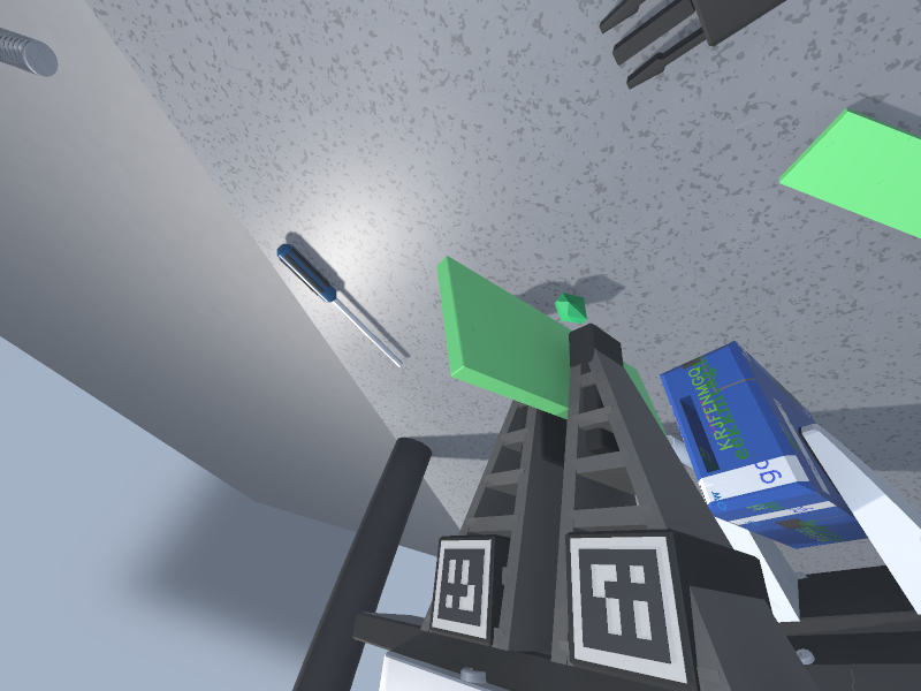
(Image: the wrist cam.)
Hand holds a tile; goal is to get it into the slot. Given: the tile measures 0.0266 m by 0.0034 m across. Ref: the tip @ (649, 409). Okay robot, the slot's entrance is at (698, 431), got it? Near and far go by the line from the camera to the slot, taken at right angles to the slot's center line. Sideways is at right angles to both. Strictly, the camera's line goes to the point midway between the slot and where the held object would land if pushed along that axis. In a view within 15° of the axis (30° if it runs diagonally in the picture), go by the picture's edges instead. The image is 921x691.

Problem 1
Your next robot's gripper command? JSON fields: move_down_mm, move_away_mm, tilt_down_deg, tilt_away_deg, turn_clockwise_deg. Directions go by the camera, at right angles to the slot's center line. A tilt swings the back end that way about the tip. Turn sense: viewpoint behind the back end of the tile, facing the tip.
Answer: {"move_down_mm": -2.1, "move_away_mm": 0.9, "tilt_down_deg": -2, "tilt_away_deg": 6, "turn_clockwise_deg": 3}

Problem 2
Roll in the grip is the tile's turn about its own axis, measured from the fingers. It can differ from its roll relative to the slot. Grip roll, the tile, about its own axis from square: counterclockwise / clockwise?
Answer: counterclockwise

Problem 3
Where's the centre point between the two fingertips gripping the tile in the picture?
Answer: (569, 347)

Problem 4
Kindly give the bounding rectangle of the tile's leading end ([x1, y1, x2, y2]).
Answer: [627, 369, 673, 454]

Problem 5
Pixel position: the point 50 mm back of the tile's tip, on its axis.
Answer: (546, 359)

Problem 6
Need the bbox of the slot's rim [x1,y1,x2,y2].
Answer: [679, 394, 720, 472]

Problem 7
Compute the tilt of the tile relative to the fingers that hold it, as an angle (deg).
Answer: 84°

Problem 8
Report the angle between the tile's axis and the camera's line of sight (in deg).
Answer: 28°

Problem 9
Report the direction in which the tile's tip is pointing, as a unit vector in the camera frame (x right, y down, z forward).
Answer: [0.74, 0.32, 0.60]

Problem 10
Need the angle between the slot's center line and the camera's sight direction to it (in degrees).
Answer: 28°

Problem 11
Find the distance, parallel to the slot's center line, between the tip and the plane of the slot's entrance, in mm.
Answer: 31 mm

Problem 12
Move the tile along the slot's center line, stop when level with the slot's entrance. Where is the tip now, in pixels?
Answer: (697, 438)

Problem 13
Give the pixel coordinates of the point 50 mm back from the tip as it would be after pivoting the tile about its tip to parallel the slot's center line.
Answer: (537, 343)
